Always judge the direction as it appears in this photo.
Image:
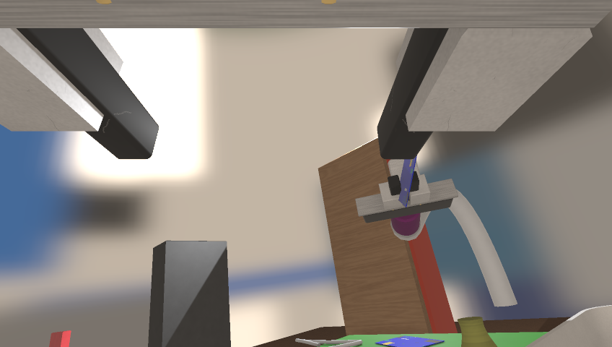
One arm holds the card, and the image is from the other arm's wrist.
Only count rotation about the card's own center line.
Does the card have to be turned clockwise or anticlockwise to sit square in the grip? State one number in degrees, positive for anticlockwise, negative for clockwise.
23.9
